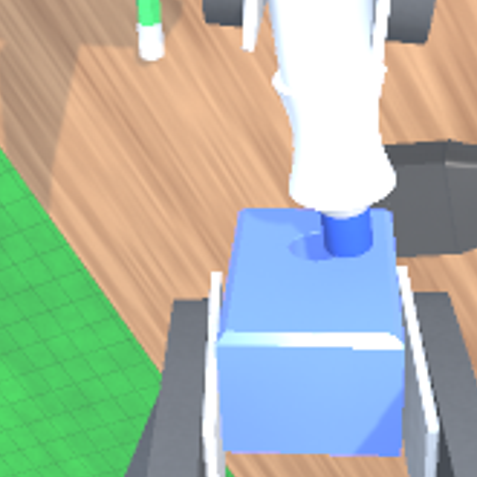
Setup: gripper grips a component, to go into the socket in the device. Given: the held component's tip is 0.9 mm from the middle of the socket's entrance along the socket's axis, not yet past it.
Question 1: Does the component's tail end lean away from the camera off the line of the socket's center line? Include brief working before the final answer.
If it were straight, the component would be seen about 60° from end-on
It's seen about 57° from end-on
Its tail end leans 60 - 57 = 3° toward the camera, so its tip points away from the camera
Final answer: No
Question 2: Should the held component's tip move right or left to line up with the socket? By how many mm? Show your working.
Tip at (348, 244), socket at (315, 246)
Gap along the axis ≈ 0.9 mm
Pushed straight in, it lands at (348, 250)
Its miss has a component of 33.2 px right
Scale that way ≈ 8.01 px/mm
Offset = 33.2 / 8.01 = 4.1 mm
Final answer: Left, 4.1 mm
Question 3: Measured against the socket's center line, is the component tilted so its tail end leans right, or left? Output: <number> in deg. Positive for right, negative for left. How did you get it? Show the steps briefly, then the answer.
Tip at (348, 244)
30 mm back along its center line: (322, 18)
If it were straight, that would be at (350, 13)
The difference has a component of 28.5 px left
At about 8.97 px/mm, that's 28.5 / 8.97 = 3.2 mm
Its tail end leans asin(3.2 / 30) = 6° that way, so its tip points right
Final answer: -6
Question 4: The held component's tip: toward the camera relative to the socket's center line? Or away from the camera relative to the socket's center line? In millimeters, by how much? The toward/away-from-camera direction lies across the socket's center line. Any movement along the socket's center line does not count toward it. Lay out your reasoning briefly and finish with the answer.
Tip at (348, 244), socket at (315, 246)
Gap along the axis ≈ 0.9 mm
Pushed straight in, it lands at (348, 250)
Its miss has a component of 3.9 px toward the camera
Scale that way ≈ 4.06 px/mm
Offset = 3.9 / 4.06 = 1.0 mm
Final answer: Toward, 1.0 mm
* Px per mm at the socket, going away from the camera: 4.0
